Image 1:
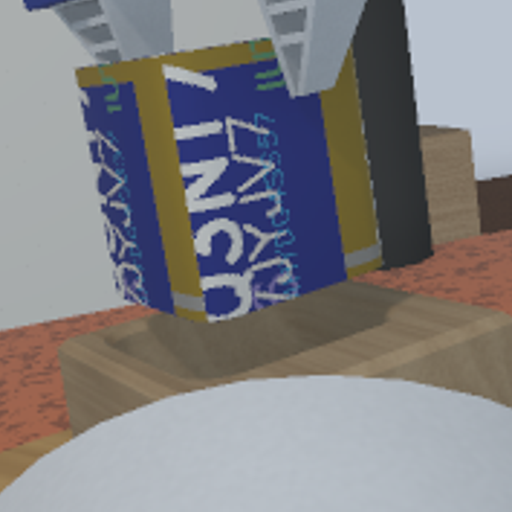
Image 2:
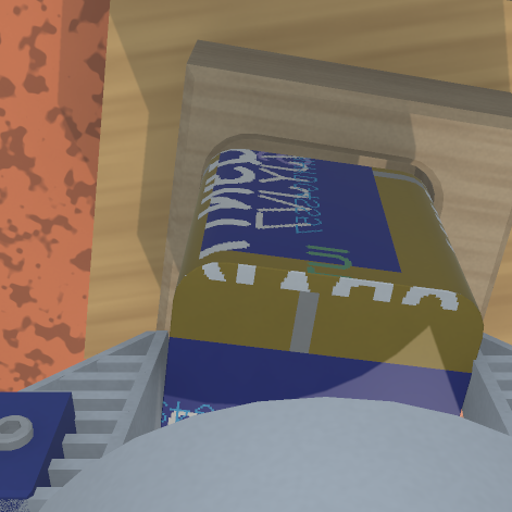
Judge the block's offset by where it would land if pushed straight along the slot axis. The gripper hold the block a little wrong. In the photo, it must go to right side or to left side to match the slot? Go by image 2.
Right side
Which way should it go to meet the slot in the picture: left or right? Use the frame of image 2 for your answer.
Right
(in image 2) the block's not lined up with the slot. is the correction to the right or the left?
to the right
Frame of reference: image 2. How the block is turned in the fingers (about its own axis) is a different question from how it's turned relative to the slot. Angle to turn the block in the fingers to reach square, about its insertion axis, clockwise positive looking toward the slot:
-8.8°
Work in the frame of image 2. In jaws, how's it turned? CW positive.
+8.8°
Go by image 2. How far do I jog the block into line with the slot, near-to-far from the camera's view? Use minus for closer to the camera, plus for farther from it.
+2.9 mm
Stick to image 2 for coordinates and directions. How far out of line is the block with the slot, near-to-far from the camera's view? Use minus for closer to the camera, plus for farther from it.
-2.9 mm
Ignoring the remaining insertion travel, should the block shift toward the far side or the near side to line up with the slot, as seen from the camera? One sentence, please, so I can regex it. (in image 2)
It should shift toward the far side.
